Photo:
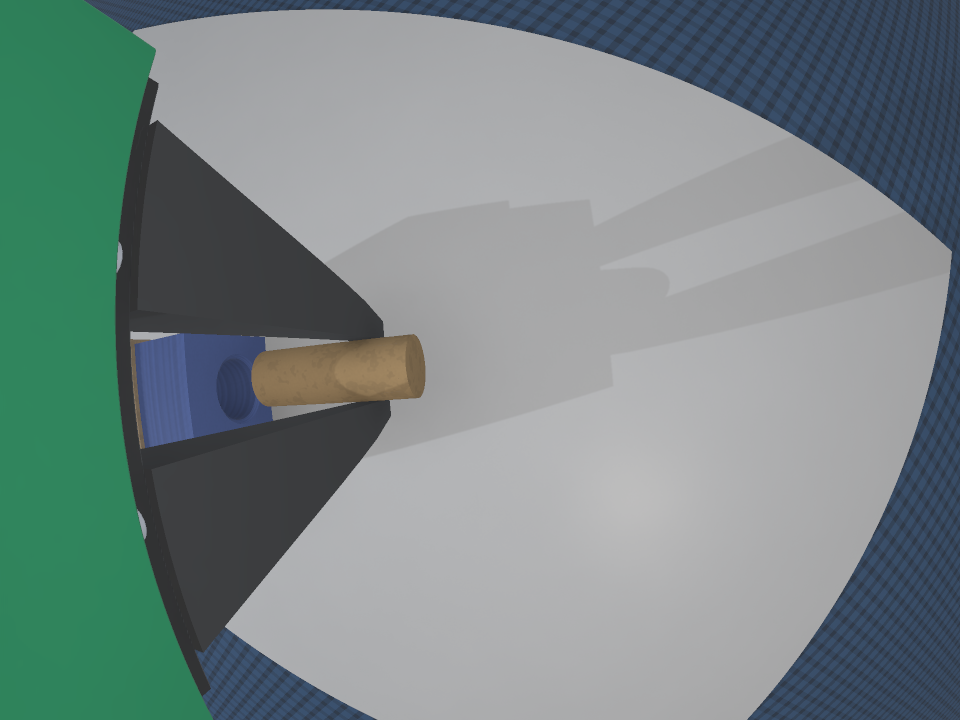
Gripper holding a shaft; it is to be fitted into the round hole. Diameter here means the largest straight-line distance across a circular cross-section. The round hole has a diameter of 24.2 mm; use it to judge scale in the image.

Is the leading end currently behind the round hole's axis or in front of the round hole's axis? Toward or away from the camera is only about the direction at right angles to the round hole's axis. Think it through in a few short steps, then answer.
Leading end at (268, 378), round hole at (239, 388)
Gap along the axis ≈ 11.9 mm
Pushed straight in, it lands at (245, 381)
Its miss has a component of 7.0 px away from the viewer
Scale that way ≈ 1.58 px/mm
Offset = 7.0 / 1.58 = 4.4 mm
So: behind
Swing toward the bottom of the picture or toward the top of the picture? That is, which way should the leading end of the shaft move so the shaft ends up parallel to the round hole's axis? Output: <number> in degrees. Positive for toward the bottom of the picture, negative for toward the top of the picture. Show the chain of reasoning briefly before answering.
Leading end at (268, 378)
50 mm back along its center line: (385, 368)
If it were straight, that would be at (384, 366)
The difference has a component of 2.3 px toward the bottom of the picture
At about 2.93 px/mm, that's 2.3 / 2.93 = 0.8 mm
Its rear end leans asin(0.8 / 50) = 1° that way, so its leading end points toward the top of the picture
So: 1
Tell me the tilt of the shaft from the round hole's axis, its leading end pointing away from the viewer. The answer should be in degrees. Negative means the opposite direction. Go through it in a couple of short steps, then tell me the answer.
If it were straight, the shaft would be seen about 52° from end-on
It's seen about 53° from end-on
Its rear end leans 53 - 52 = 1° away from the viewer, so its leading end points toward the viewer
So: -1
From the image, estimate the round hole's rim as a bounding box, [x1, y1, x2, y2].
[219, 358, 258, 419]
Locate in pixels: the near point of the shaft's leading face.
(251, 380)
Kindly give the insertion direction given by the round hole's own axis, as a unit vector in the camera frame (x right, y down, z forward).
[-0.98, 0.10, 0.16]
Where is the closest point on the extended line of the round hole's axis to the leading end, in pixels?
(262, 386)
